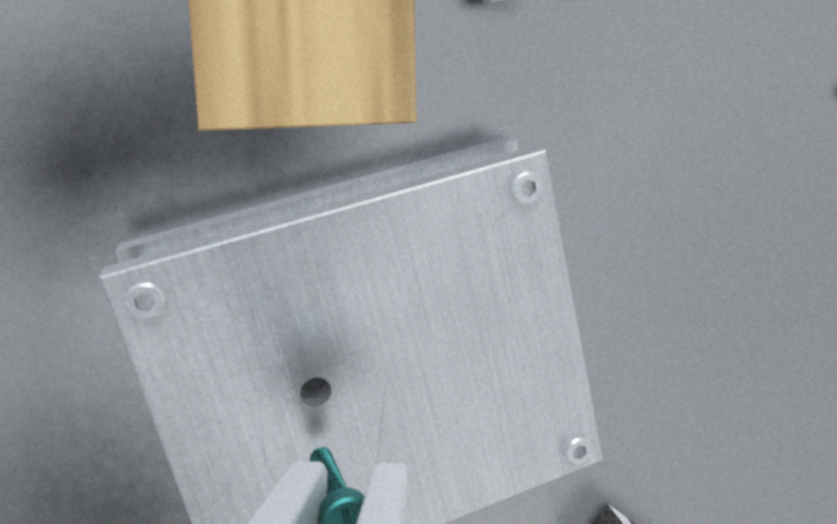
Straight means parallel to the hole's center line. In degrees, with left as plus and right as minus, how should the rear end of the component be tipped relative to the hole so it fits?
+4°
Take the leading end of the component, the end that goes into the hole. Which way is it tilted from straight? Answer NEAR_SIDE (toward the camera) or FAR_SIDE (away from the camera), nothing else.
FAR_SIDE
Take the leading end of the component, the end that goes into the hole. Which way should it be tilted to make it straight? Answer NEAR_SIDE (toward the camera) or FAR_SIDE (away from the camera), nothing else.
NEAR_SIDE
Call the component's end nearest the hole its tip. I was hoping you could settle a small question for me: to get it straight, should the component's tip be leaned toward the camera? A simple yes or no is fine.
Yes
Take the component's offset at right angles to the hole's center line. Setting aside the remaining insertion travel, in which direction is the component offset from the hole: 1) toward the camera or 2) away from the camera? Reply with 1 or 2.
2
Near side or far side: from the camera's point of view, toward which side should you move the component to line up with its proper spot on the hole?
Near side
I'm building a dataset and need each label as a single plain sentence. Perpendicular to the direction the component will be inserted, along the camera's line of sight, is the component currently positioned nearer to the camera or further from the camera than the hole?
It is positioned further from the camera.
